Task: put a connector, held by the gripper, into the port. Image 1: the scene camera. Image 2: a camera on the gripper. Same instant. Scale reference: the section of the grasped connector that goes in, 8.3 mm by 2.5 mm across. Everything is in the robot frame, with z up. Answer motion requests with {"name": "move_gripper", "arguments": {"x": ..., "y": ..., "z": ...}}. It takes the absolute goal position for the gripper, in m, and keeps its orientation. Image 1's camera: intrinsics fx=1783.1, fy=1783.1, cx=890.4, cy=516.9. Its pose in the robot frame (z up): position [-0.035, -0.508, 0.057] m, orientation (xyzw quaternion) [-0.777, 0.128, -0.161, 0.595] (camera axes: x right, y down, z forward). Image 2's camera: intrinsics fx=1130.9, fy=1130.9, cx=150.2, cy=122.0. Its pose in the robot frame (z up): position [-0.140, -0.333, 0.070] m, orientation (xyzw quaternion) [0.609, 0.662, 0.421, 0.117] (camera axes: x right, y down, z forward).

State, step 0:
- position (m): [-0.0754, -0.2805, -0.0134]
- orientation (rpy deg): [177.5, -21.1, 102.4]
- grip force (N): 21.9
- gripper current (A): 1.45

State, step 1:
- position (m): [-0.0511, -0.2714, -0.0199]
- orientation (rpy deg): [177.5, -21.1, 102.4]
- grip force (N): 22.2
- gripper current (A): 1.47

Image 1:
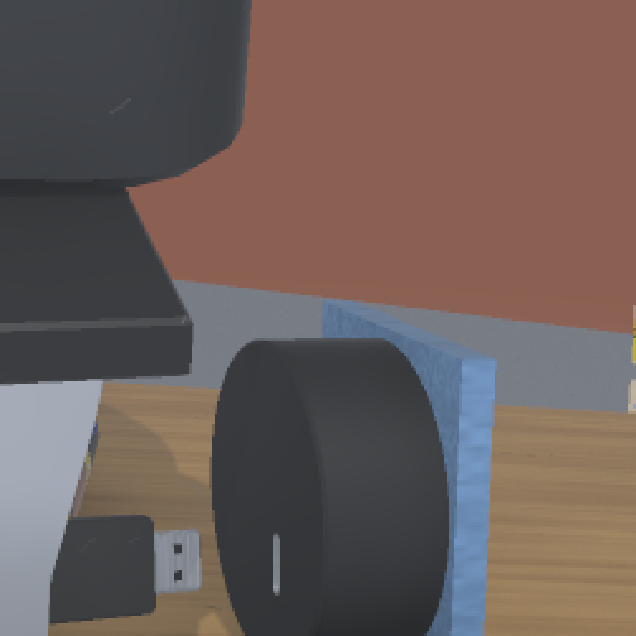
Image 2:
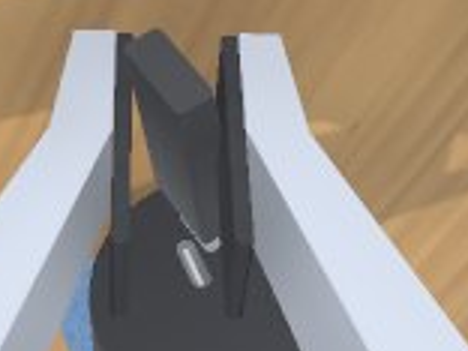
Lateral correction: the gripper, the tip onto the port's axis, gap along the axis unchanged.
{"name": "move_gripper", "arguments": {"x": -0.0511, "y": -0.2715, "z": -0.0215}}
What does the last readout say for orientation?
[177.5, -21.1, 102.4]
